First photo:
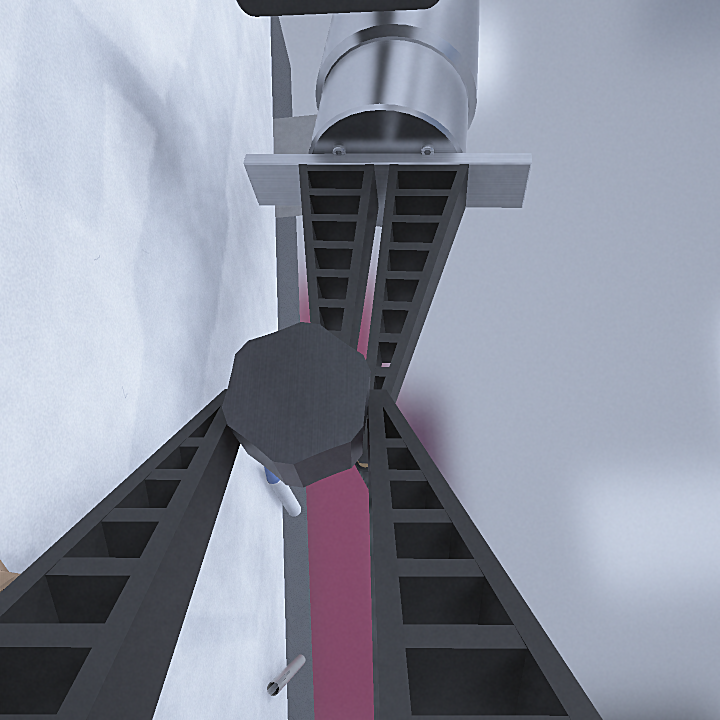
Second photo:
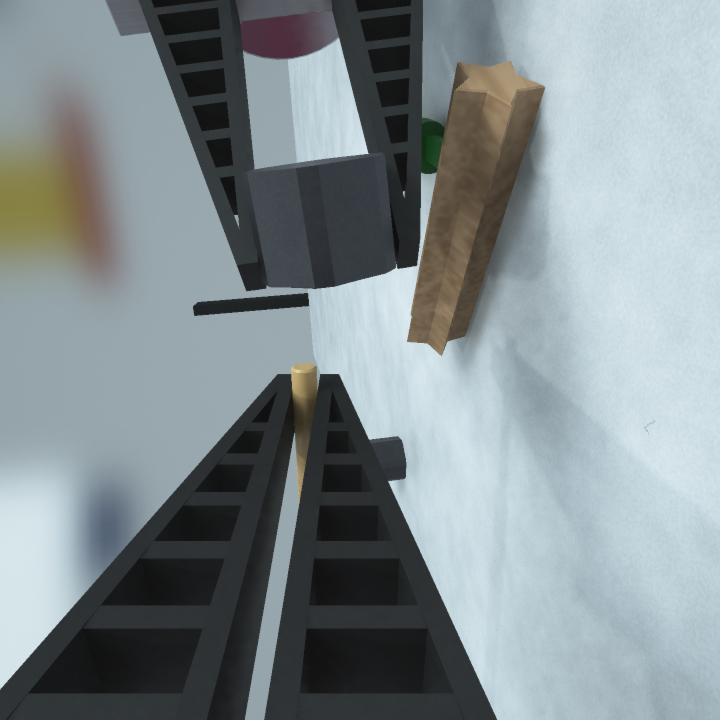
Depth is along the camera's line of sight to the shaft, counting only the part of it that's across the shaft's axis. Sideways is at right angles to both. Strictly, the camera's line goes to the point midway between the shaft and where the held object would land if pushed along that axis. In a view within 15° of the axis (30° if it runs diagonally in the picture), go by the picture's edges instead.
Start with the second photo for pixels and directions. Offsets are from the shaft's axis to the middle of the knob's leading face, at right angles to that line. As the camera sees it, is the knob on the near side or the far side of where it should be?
the far side
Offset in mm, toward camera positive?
-7.7 mm
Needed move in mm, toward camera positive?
7.7 mm
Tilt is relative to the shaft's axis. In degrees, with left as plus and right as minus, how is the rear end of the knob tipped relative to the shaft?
+7°
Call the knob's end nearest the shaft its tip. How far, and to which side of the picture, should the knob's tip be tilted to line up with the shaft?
7° to the left
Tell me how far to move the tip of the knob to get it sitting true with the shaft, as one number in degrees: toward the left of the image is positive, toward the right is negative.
7°
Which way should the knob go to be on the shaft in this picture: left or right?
left
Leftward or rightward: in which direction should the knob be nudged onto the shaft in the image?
Leftward
